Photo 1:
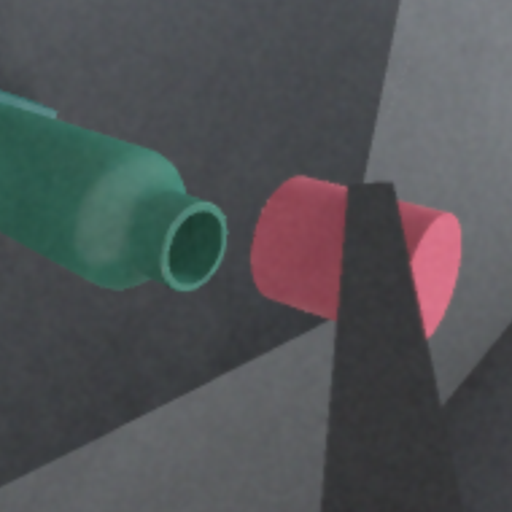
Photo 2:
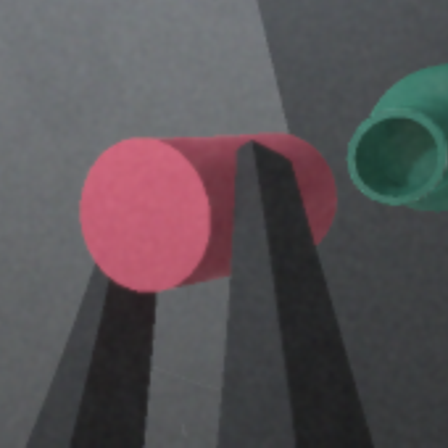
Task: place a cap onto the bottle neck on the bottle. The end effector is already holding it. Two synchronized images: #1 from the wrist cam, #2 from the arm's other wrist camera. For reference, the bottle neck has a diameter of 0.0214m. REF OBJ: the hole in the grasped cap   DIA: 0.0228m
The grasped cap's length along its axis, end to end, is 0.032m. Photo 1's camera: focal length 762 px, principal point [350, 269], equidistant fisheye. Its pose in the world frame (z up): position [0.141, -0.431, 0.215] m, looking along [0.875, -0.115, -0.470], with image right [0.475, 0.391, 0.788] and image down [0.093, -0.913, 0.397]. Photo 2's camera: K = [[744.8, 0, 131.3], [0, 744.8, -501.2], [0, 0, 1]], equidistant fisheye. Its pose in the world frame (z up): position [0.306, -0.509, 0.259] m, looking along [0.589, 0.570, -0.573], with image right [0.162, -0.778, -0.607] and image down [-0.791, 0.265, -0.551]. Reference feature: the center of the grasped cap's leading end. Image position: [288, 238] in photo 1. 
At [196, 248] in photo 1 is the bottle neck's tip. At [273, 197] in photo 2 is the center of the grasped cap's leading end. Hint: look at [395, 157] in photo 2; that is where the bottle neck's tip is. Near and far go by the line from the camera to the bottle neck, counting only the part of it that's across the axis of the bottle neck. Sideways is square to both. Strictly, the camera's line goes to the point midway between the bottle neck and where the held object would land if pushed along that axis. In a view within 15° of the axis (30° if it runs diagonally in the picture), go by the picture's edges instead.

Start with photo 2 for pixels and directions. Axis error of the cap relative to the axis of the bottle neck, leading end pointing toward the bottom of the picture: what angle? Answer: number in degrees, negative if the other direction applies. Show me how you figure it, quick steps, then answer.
Leading end at [273, 197]
30 mm back along its center line: [149, 214]
If it were straight, that would be at [156, 225]
The difference has a component of 11.8 px toward the top of the picture
At about 6.11 px/mm, that's 11.8 / 6.11 = 1.9 mm
Its tail end leans asin(1.9 / 30) = 4° that way, so its leading end points toward the bottom of the picture
=> 4

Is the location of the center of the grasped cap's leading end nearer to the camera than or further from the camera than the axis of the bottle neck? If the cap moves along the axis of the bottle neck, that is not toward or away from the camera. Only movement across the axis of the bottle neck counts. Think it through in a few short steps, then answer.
Photo 2: leading end at [273, 197], bottle neck at [395, 157]
Photo 1: leading end at [288, 238], bottle neck at [196, 248]
Let g be the gap along the axis, d the offset away from photo 2's camera, and s the offset downward in photo 2
s ≈ -0.2 mm
In photo 2 it looks 21.5 mm out along the axis: 0.43 g + 0.9 d = 21.5
In photo 1 it looks 16.2 mm out along the axis: 0.77 g - 0.38 d - 0.51 s = 16.2
Solving: g = 26.5 mm, d = 11.2 mm
=> further
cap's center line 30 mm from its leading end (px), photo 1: [423, 278]
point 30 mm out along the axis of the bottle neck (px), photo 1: [300, 291]
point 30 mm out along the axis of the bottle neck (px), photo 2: [318, 184]
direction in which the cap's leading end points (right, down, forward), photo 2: [0.71, 0.54, 0.46]
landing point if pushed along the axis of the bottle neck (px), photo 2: [346, 174]
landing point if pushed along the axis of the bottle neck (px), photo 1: [195, 203]

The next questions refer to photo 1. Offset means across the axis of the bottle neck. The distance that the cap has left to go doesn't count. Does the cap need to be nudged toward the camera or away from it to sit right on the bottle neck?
Away from it

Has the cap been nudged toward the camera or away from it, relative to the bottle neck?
Toward it

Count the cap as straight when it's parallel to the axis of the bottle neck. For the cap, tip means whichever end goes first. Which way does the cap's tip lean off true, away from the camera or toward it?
Toward

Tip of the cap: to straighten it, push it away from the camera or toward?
Away
